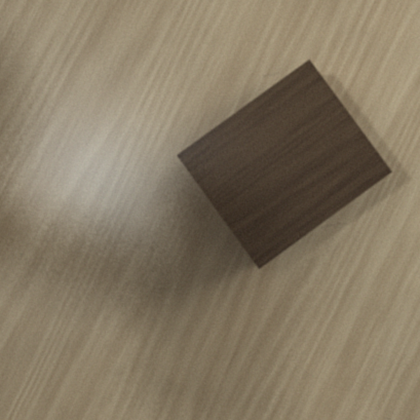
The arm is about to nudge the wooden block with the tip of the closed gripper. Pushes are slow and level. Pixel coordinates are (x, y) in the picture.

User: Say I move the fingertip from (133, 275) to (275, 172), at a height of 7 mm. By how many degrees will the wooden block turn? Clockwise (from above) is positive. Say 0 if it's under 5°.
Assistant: 0
